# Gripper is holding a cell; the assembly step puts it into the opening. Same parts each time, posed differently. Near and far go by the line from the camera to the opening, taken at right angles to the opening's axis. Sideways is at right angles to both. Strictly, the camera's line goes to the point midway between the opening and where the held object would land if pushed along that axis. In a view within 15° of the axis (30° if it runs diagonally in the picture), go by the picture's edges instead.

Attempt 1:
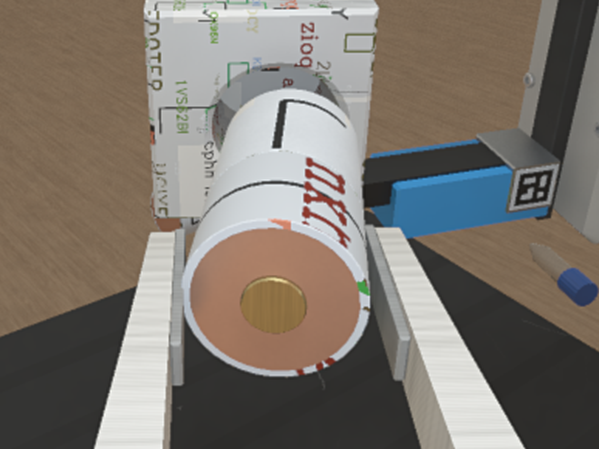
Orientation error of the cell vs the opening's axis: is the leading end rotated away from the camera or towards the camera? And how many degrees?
away, 6 deg
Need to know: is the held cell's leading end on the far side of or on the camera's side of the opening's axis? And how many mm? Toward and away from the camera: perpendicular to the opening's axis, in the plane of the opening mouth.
camera's side, 1.2 mm
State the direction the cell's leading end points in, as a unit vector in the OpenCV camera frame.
[0.12, -0.38, 0.92]
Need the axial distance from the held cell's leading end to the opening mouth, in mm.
13.9 mm

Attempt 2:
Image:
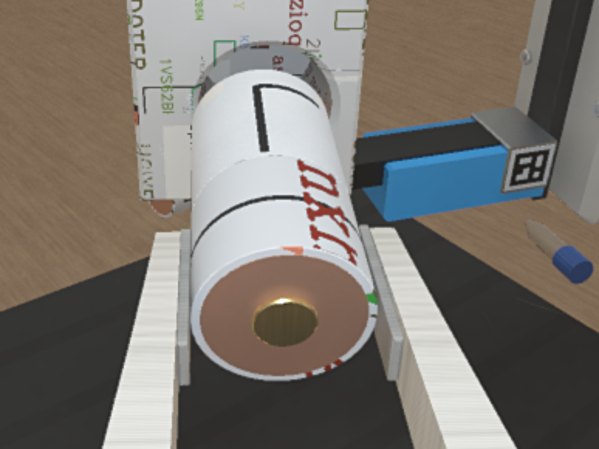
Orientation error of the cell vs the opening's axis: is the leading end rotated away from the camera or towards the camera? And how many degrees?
towards, 3 deg
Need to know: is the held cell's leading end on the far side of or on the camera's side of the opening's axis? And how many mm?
camera's side, 1.0 mm
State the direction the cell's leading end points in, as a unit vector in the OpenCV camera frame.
[-0.03, -0.52, 0.85]
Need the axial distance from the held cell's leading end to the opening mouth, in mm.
10.4 mm

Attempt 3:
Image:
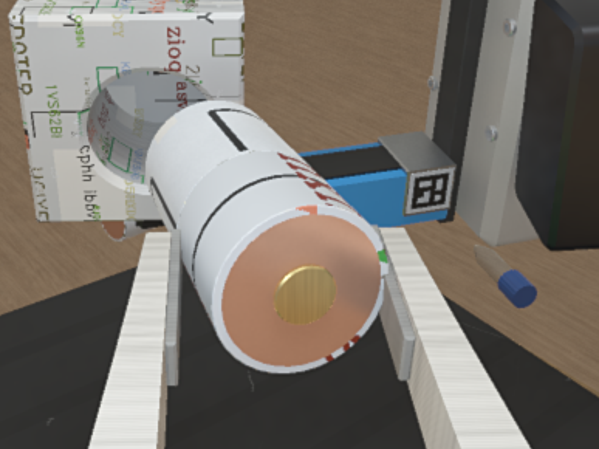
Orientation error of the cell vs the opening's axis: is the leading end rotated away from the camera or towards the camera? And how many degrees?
away, 10 deg
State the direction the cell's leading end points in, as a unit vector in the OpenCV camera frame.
[-0.28, -0.30, 0.91]
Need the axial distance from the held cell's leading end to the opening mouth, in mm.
15.5 mm

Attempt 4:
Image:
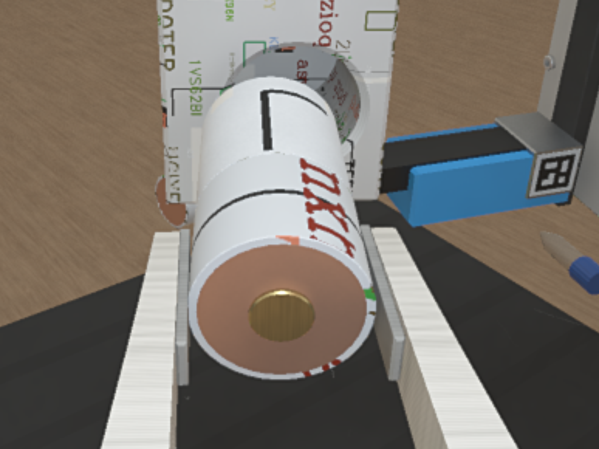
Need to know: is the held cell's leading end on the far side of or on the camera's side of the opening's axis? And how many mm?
far side, 0.6 mm
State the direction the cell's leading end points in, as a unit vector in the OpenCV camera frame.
[0.01, -0.47, 0.88]
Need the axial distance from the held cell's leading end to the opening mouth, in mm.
9.1 mm

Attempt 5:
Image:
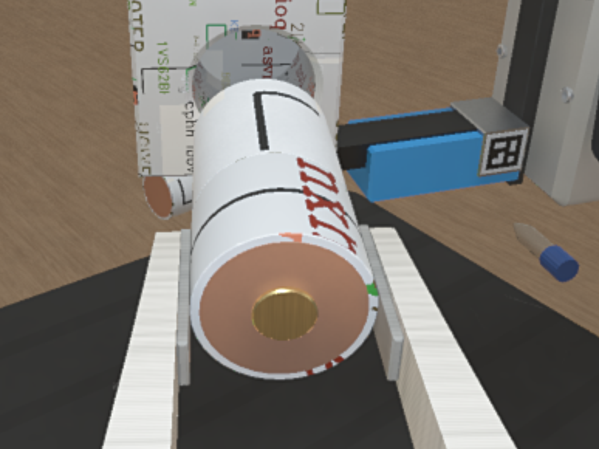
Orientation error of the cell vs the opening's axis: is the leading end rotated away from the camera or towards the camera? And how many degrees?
0 deg
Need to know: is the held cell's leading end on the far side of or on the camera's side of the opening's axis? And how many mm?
0.0 mm
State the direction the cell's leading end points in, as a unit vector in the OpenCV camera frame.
[-0.03, -0.45, 0.89]
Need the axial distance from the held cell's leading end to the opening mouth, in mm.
27.7 mm

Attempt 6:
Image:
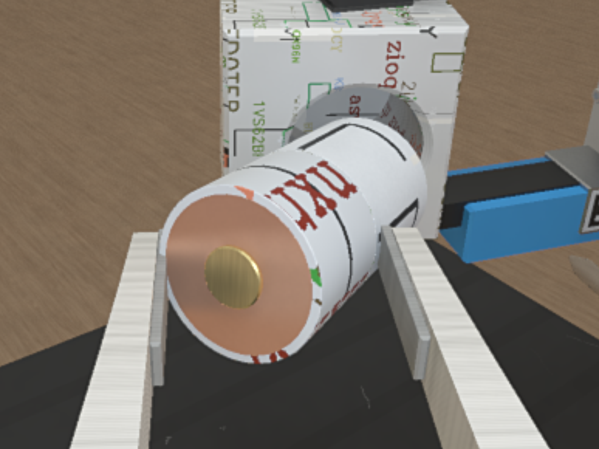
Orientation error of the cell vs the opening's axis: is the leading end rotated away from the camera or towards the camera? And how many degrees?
away, 25 deg
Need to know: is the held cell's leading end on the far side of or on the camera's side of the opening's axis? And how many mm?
far side, 3.0 mm
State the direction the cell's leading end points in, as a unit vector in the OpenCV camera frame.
[0.51, -0.18, 0.84]
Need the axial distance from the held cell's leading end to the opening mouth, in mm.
9.3 mm

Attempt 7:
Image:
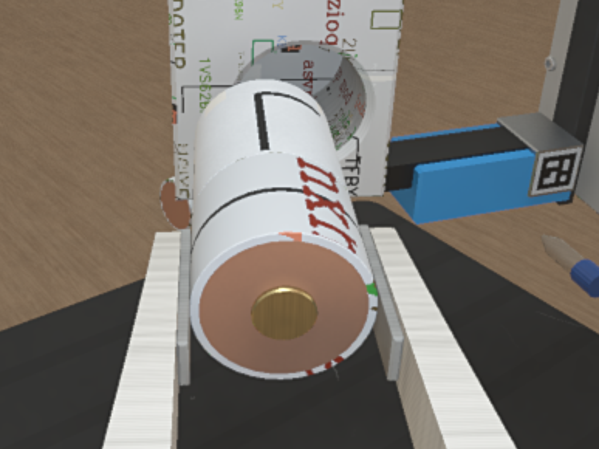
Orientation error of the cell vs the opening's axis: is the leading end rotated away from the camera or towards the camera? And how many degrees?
0 deg
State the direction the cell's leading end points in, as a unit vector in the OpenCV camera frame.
[-0.02, -0.45, 0.89]
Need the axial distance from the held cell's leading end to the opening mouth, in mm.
13.1 mm
